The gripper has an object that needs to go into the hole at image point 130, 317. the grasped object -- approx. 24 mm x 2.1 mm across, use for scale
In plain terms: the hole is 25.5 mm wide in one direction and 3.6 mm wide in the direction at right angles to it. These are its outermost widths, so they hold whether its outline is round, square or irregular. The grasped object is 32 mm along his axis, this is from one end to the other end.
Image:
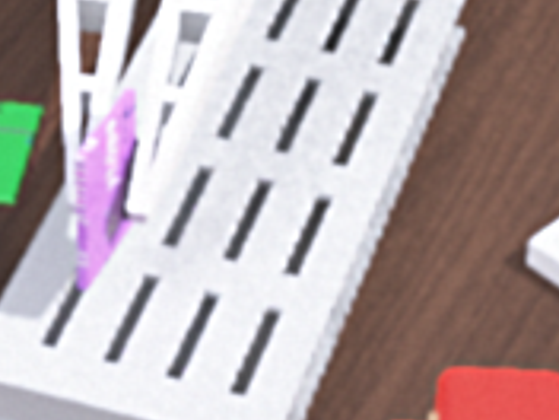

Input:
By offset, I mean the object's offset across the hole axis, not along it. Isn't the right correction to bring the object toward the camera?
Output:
Yes

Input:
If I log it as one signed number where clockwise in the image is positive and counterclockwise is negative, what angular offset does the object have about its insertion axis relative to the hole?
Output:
4°

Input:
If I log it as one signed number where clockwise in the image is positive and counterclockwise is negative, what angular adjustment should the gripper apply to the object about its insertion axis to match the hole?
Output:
-4°

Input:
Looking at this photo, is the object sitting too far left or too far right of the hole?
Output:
It's sitting too far left.

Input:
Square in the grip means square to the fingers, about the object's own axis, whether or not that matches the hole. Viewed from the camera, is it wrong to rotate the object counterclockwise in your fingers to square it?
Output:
No

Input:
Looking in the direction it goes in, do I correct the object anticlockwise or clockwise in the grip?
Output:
anticlockwise

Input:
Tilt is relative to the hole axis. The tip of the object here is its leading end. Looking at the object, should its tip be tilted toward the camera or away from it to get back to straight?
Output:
away
